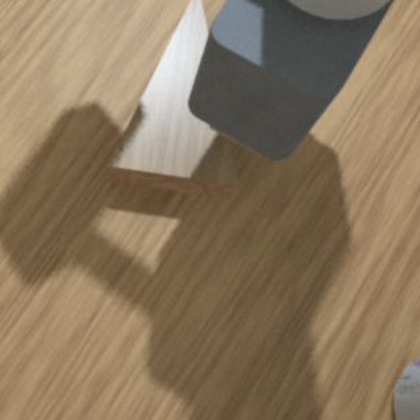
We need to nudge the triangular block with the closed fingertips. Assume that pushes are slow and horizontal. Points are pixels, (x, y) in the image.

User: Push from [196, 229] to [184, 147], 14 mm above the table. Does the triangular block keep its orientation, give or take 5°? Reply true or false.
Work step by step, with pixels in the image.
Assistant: In the image, it goes mostly up.
The center of mass is at [179, 117].
The push's line passes through the center of mass.
Pushing up, through the center of mass, slides it with almost no turn.
Answer: true
